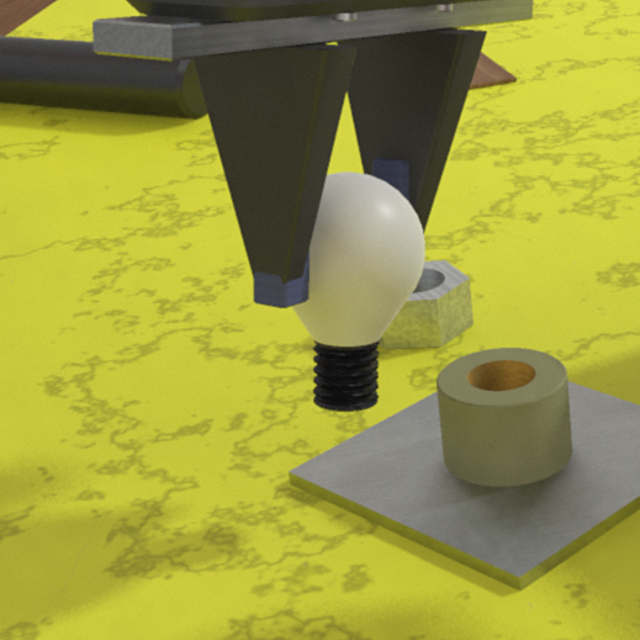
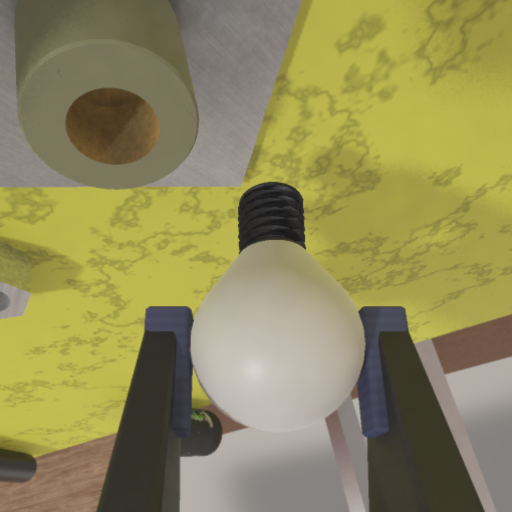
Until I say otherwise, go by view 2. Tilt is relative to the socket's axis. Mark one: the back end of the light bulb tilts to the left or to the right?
left
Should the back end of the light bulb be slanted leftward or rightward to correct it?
It should be slanted rightward.
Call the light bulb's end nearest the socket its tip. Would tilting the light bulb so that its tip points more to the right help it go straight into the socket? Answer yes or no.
no
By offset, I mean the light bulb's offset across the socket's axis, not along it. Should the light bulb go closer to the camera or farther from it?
Closer
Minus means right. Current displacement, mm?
-25.4 mm
